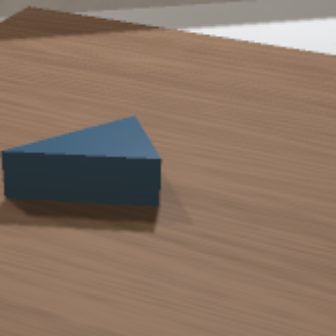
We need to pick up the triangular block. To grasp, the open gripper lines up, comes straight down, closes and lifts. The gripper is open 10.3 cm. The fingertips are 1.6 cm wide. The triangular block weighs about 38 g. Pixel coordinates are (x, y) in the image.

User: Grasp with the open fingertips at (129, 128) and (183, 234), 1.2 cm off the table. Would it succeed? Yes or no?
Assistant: Yes
